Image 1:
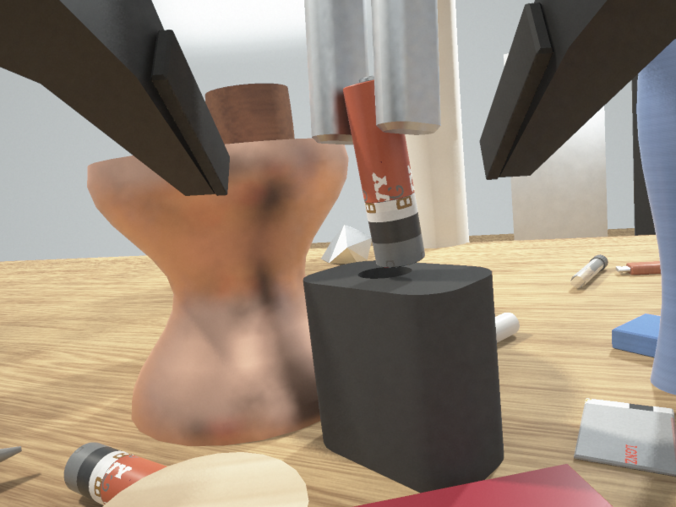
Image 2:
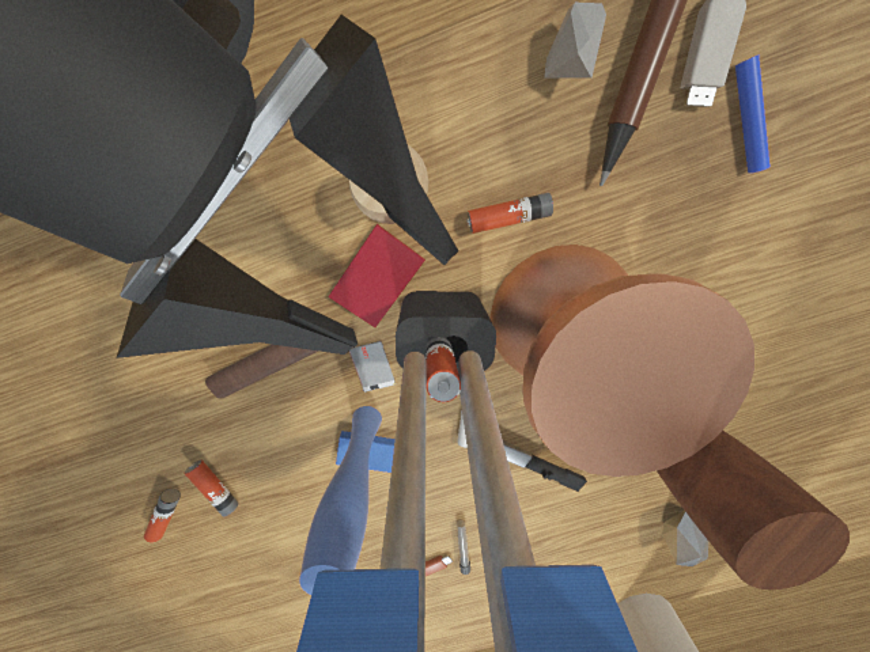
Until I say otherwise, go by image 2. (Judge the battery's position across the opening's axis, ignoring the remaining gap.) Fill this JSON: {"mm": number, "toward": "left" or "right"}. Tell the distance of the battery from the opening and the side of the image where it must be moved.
{"mm": 8.0, "toward": "right"}
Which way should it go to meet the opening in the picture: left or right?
Right
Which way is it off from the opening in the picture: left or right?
Left
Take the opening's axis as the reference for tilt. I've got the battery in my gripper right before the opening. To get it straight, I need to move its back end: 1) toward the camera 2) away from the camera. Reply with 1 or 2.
2
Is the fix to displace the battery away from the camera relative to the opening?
Yes
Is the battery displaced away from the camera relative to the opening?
No
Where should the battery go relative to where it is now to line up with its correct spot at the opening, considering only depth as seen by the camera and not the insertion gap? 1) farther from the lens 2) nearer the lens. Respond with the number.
1
